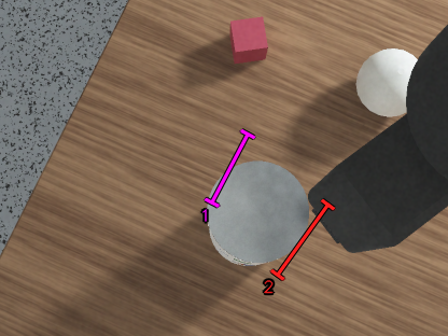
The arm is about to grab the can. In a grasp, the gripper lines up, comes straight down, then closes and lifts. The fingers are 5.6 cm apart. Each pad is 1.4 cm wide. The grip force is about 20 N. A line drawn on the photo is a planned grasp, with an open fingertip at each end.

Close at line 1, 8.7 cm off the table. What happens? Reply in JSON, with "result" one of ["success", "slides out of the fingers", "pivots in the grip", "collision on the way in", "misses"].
{"result": "collision on the way in"}
